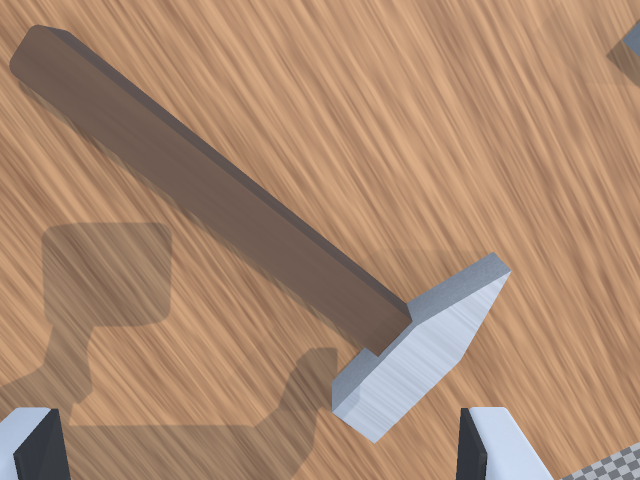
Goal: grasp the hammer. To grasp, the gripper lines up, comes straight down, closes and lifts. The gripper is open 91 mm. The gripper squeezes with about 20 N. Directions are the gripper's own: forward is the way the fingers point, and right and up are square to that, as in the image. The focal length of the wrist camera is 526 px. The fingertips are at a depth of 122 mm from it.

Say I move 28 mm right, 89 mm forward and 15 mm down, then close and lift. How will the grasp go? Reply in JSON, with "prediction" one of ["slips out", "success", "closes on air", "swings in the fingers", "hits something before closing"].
{"prediction": "success"}

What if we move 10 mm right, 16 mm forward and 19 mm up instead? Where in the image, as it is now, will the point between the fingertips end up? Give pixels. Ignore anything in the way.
(306, 337)

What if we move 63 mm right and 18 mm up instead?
(541, 372)
